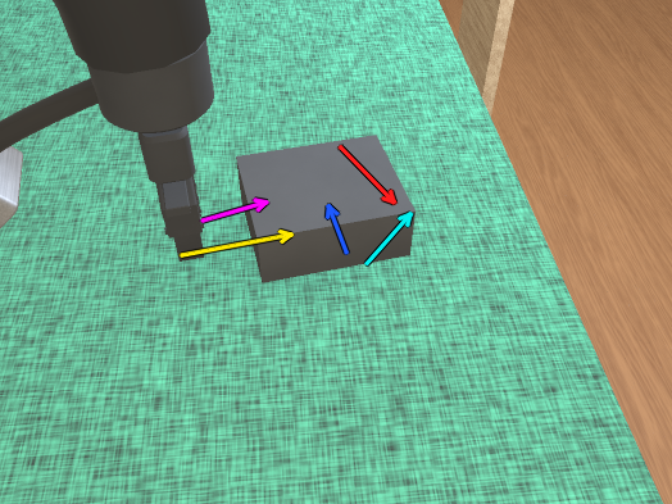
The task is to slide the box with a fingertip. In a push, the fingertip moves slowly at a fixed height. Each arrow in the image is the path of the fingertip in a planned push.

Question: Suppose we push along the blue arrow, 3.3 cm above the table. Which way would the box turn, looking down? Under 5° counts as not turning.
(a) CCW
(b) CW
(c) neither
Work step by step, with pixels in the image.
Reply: The push goes from (346, 252) to (328, 206).
In the image, it goes mostly up.
The center of mass is at (322, 205). Projected to the push's height, it's at (322, 192).
The push's line passes through the center of mass.
Pushing up, through the center of mass, slides it with almost no turn.
Answer: c
